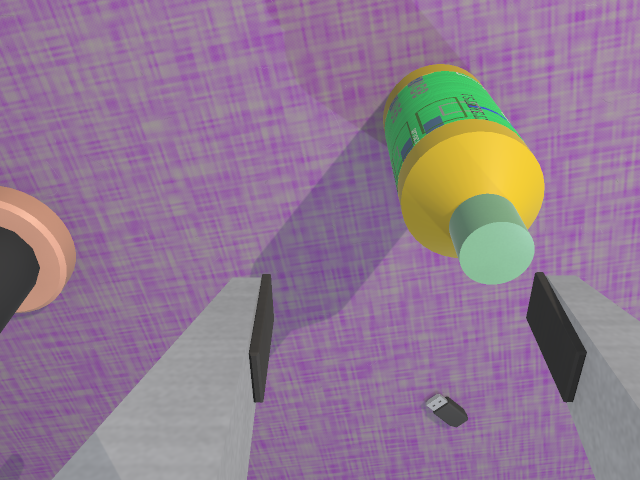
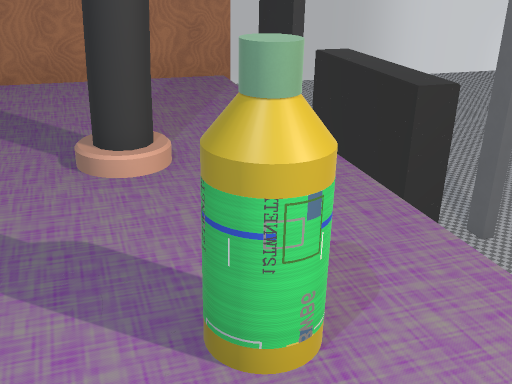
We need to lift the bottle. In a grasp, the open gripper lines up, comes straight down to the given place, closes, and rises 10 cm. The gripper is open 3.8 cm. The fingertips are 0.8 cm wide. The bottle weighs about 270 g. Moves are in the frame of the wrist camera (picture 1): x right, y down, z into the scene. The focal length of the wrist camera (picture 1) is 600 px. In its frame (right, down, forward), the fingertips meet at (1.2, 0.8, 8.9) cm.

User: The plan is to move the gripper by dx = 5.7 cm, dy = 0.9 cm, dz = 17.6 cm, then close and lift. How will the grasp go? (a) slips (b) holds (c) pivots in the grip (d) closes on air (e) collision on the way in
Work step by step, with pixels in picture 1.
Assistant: Open fingertips: (432, 278) and (518, 278)
Their height above the table: 12.6 cm
Way in: clear.
Between the pads: nothing. They close 1.0 cm to the side of it.
Answer: d
